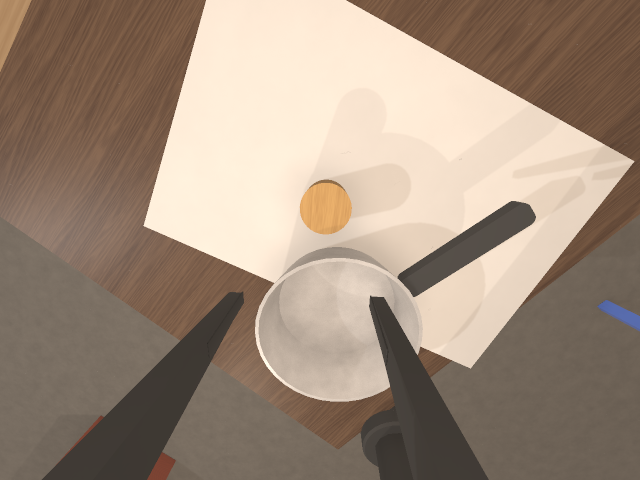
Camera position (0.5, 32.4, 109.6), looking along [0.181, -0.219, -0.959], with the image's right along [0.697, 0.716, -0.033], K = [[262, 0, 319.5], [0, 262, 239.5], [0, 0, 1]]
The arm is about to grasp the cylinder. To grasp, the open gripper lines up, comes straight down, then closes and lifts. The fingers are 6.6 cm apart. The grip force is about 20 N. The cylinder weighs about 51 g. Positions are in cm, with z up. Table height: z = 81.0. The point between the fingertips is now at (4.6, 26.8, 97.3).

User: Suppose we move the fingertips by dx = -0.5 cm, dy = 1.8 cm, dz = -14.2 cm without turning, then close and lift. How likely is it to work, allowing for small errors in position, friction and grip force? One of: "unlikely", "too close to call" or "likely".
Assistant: likely

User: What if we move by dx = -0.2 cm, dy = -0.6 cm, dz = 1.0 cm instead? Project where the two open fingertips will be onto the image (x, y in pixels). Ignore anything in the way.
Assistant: (226, 311) and (360, 315)

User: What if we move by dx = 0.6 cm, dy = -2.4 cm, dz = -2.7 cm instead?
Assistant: (239, 305) and (340, 308)
